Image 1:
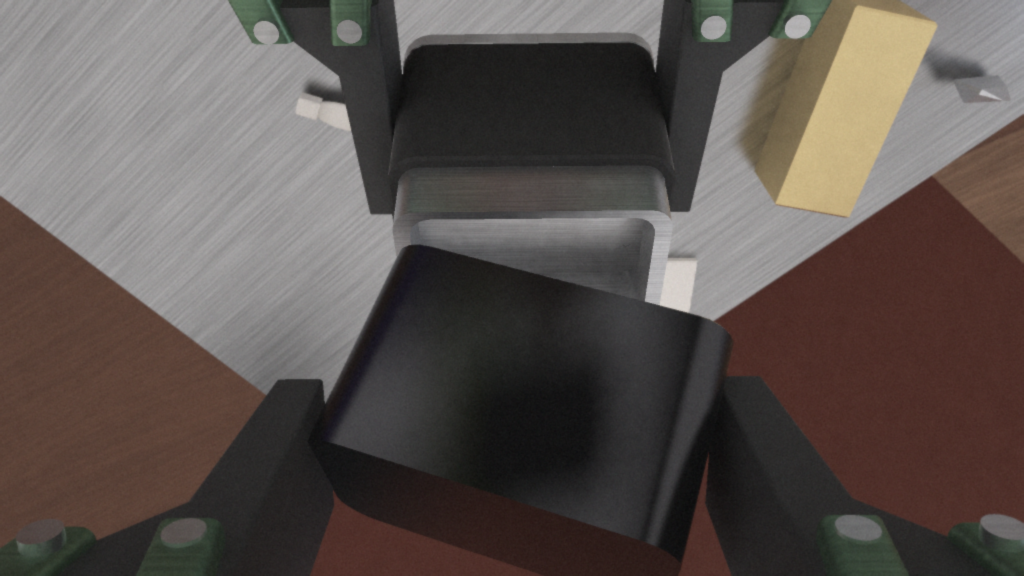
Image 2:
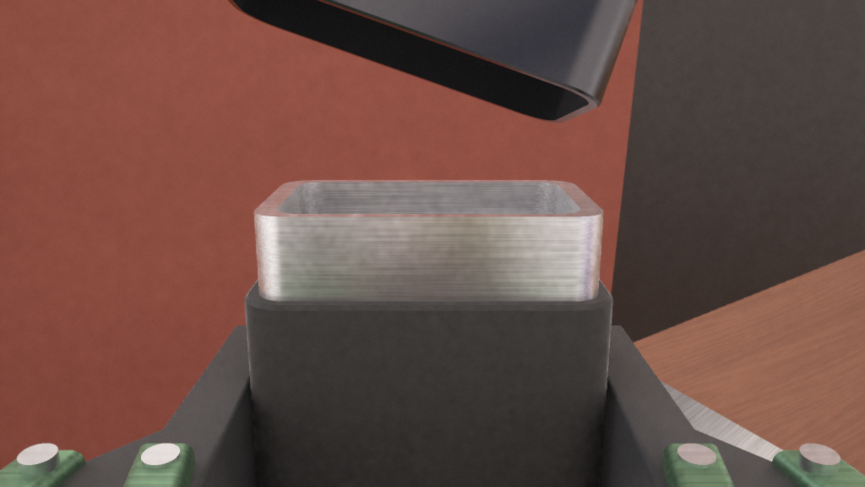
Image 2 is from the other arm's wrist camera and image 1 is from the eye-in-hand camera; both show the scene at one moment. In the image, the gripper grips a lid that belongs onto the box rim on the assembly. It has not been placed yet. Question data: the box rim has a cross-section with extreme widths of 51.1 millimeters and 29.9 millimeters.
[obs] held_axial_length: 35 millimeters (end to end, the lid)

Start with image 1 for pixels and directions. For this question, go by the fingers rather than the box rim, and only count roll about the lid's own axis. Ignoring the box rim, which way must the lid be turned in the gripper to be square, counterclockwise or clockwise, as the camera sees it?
It must be turned clockwise in the gripper.
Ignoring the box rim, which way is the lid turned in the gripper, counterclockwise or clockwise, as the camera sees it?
It's turned counterclockwise in the gripper.
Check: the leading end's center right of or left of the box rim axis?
right
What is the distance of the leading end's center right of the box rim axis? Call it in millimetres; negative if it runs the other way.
4.5
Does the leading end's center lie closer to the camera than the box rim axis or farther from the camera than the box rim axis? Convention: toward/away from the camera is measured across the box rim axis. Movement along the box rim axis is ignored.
closer
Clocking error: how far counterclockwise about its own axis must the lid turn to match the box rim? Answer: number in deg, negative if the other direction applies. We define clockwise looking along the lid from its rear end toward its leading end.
0
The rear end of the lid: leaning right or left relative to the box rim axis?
left
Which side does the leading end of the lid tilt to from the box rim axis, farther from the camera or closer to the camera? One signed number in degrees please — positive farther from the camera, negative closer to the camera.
-10
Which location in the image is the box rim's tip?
(531, 269)
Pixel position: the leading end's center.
(559, 333)
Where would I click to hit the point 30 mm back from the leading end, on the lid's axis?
(500, 498)
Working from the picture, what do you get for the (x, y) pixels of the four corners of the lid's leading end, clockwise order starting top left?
(393, 235), (741, 325), (706, 420), (420, 339)
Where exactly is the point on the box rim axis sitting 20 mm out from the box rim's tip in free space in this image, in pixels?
(533, 351)
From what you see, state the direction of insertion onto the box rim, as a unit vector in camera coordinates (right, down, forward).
[0.00, -0.74, 0.67]
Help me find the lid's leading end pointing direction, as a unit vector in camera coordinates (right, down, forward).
[0.32, -0.81, 0.48]
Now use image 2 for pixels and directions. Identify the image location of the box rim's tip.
(428, 196)
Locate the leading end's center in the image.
(399, 52)
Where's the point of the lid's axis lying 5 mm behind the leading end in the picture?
(410, 18)
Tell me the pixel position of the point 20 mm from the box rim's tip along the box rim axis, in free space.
(428, 67)
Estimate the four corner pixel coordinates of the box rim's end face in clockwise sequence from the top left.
(247, 216), (286, 180), (570, 180), (610, 216)
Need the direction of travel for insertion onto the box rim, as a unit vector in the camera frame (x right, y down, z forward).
[0.00, 0.96, 0.27]
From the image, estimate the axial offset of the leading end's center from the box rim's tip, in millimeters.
22.2 mm
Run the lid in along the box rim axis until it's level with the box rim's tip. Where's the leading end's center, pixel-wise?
(400, 205)
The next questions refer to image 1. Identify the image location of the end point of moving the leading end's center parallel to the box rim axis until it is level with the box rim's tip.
(554, 241)
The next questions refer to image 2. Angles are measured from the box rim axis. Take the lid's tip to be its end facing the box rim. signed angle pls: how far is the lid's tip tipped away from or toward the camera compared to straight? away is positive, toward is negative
-11°
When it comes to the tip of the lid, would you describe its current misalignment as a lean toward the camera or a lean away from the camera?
Toward
